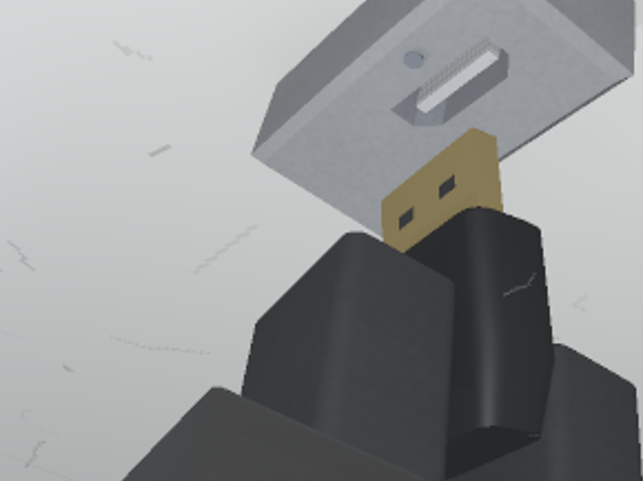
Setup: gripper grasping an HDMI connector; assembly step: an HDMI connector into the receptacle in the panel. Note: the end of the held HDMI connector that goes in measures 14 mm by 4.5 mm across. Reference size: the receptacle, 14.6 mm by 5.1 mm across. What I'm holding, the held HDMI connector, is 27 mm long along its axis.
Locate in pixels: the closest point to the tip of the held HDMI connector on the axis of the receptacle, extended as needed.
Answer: [437, 175]

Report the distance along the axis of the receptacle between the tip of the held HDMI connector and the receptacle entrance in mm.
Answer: 12 mm

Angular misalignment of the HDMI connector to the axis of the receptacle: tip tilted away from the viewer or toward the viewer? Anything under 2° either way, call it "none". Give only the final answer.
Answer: Toward

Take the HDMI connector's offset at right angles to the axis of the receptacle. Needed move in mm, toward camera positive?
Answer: -1 mm

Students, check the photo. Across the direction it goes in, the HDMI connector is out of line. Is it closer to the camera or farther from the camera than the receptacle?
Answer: Closer

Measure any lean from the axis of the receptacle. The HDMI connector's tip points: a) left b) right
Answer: a

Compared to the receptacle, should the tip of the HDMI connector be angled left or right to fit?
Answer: Right.

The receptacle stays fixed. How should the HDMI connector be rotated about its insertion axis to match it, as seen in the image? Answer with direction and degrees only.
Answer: clockwise 3.4 degrees

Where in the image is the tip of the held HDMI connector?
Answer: [443, 170]

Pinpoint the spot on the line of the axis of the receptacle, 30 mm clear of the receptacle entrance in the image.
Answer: [405, 334]

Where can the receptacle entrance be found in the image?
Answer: [454, 88]

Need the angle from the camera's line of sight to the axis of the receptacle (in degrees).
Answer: 42.7

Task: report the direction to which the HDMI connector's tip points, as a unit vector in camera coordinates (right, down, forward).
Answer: [-0.08, -0.93, 0.37]

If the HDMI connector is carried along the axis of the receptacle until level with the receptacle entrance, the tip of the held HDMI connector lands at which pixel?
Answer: [461, 83]

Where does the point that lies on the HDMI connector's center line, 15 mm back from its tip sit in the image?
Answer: [453, 317]

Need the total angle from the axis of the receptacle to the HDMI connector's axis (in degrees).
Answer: 14.6
